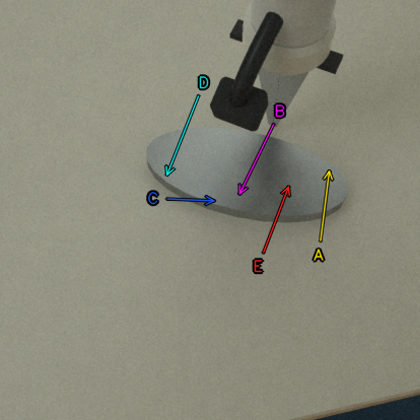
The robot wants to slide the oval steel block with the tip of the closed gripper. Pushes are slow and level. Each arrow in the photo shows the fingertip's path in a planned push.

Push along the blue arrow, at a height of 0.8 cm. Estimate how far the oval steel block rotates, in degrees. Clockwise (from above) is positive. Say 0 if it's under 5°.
0
